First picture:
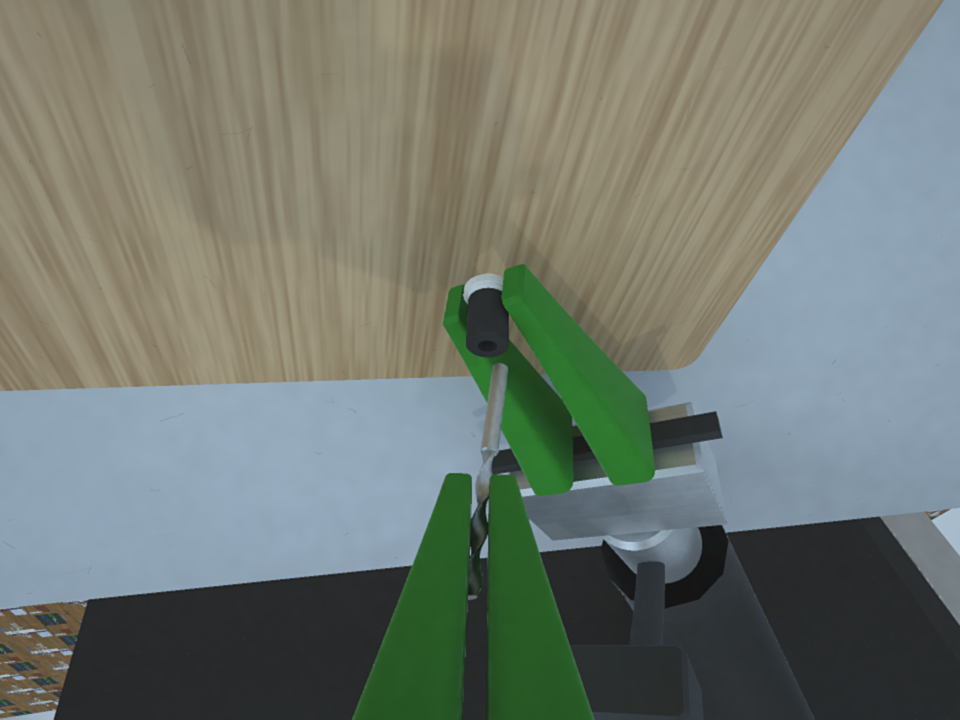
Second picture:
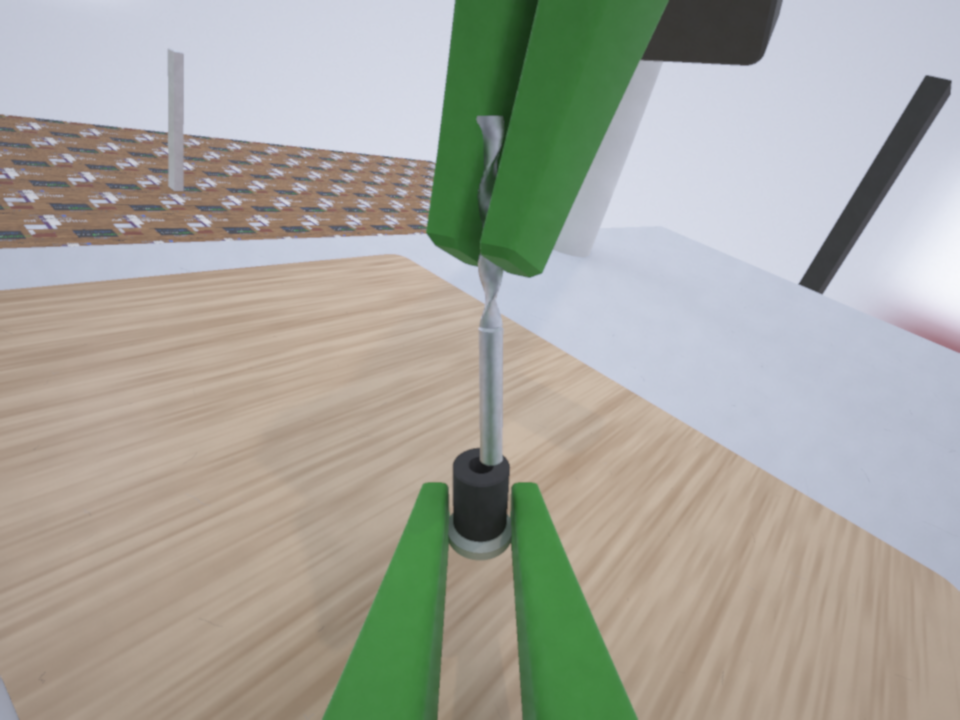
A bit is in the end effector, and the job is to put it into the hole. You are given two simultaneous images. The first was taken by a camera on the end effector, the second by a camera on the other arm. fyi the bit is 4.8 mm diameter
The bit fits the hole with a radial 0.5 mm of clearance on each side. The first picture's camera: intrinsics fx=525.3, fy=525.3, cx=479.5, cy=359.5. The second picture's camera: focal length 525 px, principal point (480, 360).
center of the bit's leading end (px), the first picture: (500, 367)
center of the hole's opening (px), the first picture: (487, 346)
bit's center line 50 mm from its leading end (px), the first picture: (479, 524)
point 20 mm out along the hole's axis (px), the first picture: (486, 403)
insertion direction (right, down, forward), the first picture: [0.03, -0.83, 0.55]
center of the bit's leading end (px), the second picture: (491, 460)
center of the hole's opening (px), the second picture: (481, 465)
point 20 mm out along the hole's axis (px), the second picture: (483, 391)
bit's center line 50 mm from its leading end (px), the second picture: (490, 220)
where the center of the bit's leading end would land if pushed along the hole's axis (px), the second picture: (490, 479)
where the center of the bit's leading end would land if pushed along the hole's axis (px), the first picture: (500, 352)
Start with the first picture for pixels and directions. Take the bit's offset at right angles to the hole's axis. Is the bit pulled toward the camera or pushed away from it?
pushed
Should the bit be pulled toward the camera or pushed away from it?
pulled
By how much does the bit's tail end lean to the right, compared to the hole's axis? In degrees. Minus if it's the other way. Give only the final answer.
-6
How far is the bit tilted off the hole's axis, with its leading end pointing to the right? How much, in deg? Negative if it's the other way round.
6
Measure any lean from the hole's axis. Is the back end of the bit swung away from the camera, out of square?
No
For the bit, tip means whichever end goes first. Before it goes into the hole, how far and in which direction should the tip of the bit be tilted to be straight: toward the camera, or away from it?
7° toward the camera
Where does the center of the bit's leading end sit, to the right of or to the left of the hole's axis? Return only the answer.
right
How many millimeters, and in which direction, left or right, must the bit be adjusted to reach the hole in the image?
4.1 mm, left
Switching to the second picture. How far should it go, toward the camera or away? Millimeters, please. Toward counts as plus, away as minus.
-4.7 mm
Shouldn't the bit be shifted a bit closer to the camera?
No
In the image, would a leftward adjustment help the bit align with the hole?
Yes
